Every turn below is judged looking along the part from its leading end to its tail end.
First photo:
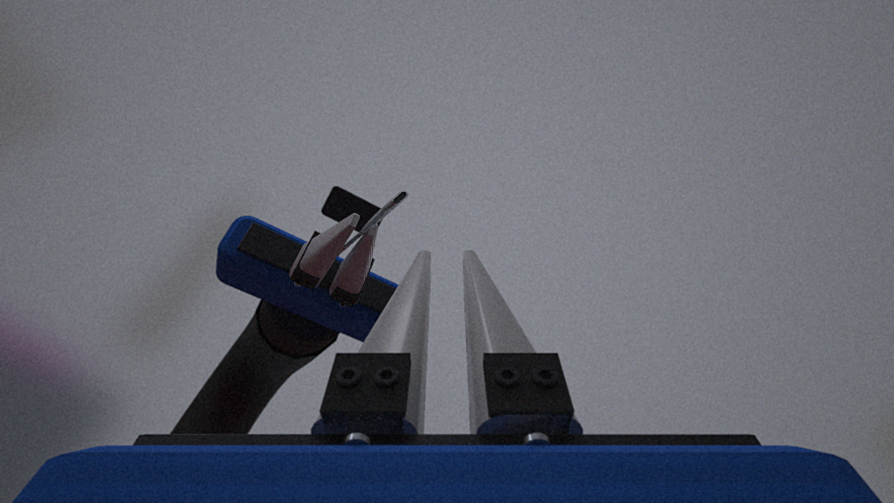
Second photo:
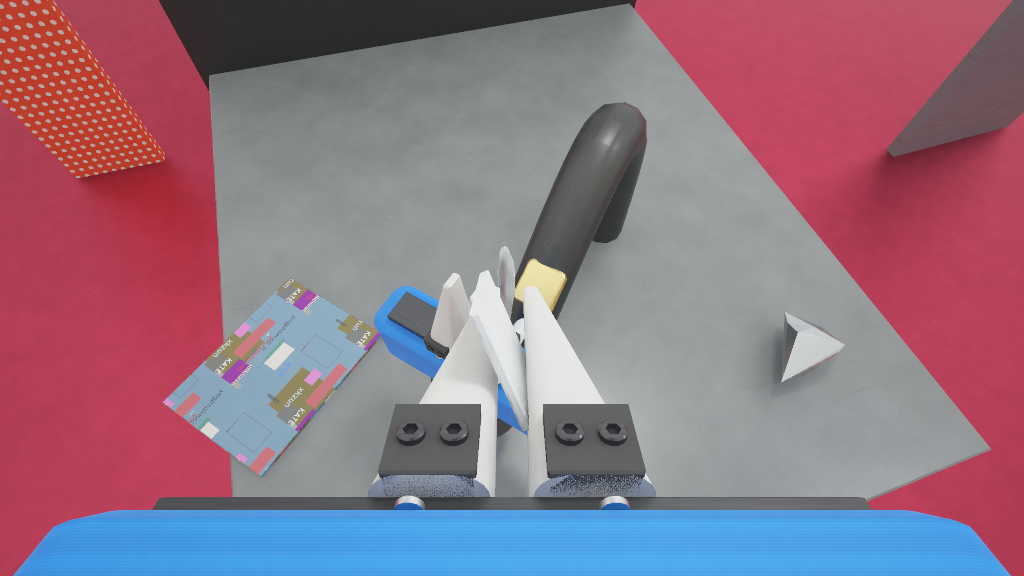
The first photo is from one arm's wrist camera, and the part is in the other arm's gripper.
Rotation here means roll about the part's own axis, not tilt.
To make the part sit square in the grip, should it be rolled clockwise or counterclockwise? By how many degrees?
23° counterclockwise
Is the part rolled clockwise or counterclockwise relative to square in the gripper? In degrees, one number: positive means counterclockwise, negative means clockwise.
-23
